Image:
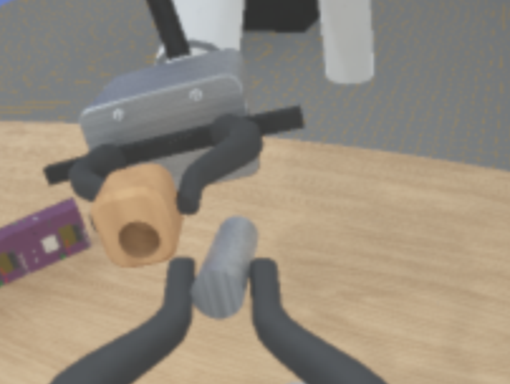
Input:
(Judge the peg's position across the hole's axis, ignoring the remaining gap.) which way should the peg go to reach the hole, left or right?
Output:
left

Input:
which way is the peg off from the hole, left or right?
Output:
right

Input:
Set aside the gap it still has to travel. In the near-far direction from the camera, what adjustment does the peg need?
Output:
Move it farther from the camera.

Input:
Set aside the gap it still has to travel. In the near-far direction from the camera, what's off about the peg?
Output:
It's too near the camera.

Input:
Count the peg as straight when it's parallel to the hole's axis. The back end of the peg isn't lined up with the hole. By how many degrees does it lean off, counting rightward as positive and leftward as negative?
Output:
-7.1°

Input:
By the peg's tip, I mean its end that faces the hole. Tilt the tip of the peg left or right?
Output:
Left

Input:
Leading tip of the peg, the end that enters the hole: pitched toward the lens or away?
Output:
Away

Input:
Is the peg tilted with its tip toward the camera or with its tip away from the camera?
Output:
It's tilted 8.6° with its tip away from the camera.

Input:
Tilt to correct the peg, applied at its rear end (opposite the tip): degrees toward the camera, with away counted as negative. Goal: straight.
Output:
-8.6°
